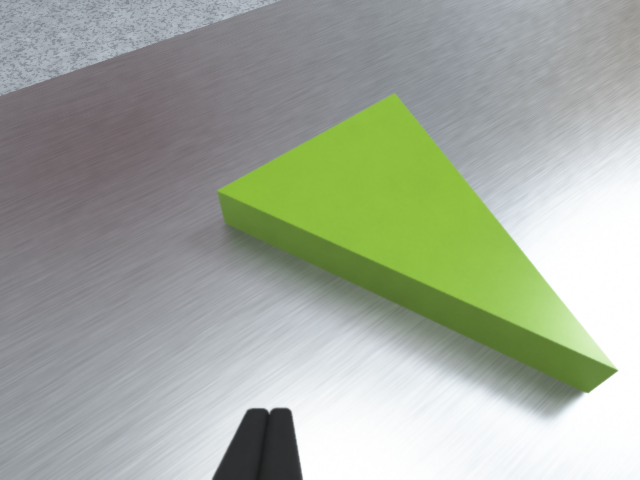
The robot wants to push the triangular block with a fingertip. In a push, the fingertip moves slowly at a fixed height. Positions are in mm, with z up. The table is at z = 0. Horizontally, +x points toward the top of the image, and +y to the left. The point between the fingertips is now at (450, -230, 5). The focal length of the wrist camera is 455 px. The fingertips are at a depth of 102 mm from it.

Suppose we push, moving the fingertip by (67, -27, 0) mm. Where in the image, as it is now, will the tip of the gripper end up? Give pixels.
(370, 204)

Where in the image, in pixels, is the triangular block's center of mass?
(388, 212)

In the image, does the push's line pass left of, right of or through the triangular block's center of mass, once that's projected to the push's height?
Left of it

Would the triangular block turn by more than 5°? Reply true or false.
true

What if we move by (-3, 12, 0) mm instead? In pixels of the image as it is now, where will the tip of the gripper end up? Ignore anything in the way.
(214, 441)
